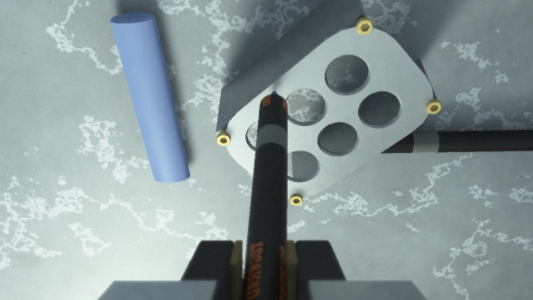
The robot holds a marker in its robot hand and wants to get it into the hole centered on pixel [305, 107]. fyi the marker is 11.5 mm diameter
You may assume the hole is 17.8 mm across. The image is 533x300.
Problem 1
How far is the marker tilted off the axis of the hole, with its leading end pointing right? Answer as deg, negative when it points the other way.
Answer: 1
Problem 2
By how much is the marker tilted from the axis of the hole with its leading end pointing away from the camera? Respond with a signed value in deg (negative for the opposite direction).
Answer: 6
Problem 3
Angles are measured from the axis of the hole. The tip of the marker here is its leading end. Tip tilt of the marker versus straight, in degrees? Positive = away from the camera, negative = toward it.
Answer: +6°
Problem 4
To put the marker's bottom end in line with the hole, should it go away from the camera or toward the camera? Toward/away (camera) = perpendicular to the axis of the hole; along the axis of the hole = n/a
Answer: away
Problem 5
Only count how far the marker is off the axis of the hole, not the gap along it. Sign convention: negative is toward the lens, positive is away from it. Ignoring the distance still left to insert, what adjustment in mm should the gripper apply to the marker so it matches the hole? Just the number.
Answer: 8.8
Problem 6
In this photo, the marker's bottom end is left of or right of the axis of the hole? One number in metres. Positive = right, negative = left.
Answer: -0.0132
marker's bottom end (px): (274, 92)
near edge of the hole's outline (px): (304, 89)
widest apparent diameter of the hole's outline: 40 px
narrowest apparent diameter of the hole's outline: 34 px
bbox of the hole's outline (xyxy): [285, 90, 325, 124]
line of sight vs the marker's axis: 25 deg
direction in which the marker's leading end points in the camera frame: [0.03, -0.58, 0.82]
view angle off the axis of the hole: 32 deg
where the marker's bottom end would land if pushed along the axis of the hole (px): (274, 92)
